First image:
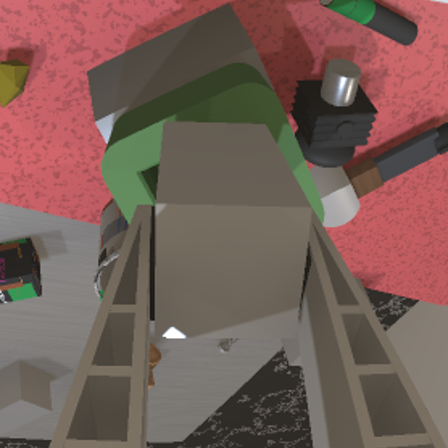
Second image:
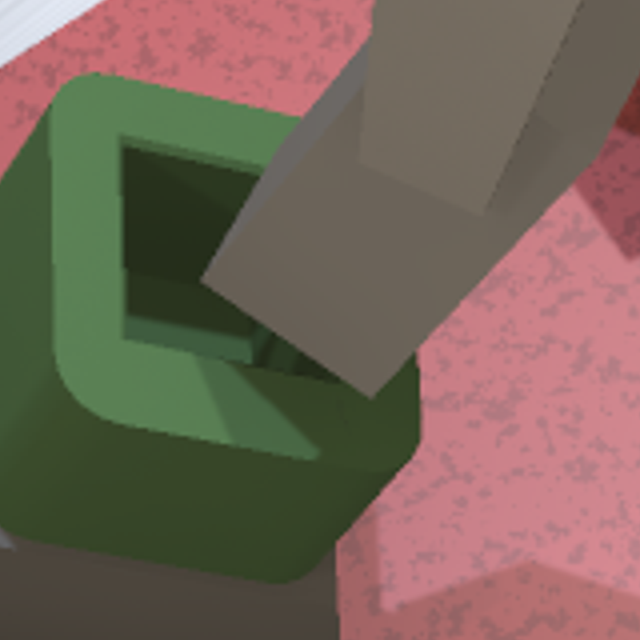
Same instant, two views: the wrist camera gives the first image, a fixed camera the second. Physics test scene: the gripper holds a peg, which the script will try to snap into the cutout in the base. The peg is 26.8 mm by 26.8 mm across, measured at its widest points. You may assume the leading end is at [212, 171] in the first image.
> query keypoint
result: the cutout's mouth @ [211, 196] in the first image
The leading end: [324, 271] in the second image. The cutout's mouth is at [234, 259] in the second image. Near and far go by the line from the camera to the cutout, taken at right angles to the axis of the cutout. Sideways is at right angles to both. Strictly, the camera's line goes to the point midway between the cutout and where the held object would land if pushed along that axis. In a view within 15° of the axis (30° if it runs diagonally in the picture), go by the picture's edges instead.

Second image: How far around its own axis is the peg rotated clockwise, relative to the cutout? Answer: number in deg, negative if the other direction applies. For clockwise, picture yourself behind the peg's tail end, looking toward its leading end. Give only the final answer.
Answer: 27
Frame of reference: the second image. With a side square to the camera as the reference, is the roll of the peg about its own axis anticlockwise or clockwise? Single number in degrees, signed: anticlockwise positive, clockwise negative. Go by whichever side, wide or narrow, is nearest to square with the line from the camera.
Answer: 9
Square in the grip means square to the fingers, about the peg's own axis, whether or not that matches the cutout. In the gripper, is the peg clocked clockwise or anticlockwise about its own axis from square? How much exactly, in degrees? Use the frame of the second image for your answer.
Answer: 0°
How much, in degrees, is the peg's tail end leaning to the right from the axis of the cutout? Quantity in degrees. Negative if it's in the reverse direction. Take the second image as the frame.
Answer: 2
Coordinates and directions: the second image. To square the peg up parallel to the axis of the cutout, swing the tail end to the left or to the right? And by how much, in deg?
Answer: 2° left
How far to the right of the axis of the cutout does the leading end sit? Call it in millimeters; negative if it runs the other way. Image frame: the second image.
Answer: 10
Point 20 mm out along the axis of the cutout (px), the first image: [216, 226]
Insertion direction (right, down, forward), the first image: [0.03, -0.45, 0.89]
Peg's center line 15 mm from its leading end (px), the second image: [376, 212]
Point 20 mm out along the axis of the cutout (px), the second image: [295, 178]
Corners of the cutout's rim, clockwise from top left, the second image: [124, 140], [333, 187], [344, 378], [129, 335]
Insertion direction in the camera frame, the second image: [-0.43, 0.43, 0.79]
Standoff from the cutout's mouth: 7 mm
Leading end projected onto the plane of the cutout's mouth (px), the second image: [301, 300]
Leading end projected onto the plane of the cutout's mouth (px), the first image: [211, 161]
